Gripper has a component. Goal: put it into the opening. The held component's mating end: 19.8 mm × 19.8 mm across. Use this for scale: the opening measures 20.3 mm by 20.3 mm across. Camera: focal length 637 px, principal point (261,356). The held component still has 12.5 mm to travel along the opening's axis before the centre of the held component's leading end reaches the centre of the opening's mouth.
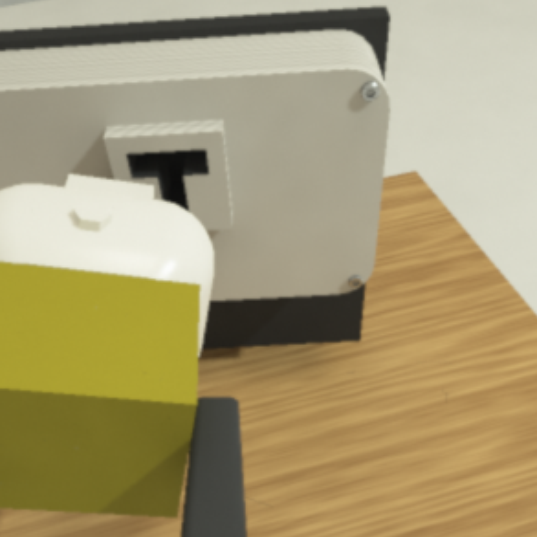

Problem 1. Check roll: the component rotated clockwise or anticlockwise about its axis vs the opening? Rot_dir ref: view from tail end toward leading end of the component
clockwise
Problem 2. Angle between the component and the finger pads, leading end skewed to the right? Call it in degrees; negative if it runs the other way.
-3
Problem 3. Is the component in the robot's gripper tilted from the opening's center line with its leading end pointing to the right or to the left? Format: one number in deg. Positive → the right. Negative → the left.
-1
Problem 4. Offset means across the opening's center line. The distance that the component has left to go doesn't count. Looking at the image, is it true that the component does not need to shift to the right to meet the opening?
No
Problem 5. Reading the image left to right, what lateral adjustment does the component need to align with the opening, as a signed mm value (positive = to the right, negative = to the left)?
+13.7 mm
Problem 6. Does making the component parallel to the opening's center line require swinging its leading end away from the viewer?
no
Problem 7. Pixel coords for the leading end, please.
(111,213)
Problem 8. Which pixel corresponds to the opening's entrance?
(172,186)
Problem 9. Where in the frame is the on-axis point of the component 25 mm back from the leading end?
(98,275)
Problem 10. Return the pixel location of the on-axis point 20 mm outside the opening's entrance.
(166,232)
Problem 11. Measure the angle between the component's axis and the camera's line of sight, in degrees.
33
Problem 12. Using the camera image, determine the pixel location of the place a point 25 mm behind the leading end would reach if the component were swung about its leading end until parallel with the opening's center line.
(96,280)
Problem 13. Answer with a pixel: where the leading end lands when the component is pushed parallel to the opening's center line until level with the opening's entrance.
(118,185)
